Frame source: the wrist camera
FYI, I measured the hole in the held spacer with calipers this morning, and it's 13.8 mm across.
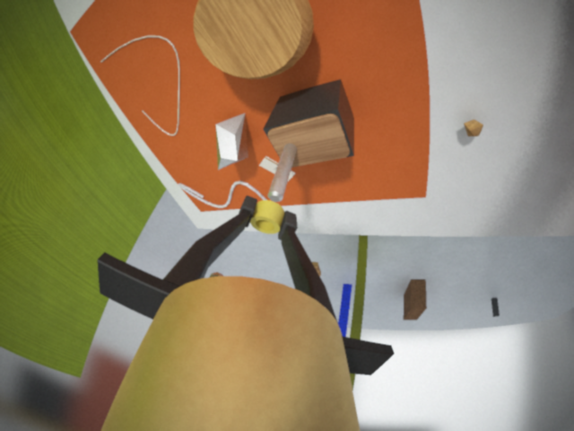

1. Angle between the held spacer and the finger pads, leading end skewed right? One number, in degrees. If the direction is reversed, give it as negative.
1
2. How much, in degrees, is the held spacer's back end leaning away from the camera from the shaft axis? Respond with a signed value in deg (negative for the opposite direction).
2
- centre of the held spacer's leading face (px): (270, 209)
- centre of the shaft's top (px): (274, 198)
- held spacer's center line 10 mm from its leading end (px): (266, 220)
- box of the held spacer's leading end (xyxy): [256, 199, 284, 218]
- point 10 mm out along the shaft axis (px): (271, 208)
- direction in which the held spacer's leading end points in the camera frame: [0.23, -0.80, 0.56]
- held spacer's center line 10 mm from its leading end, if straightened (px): (266, 220)
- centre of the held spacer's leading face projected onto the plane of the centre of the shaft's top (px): (274, 197)
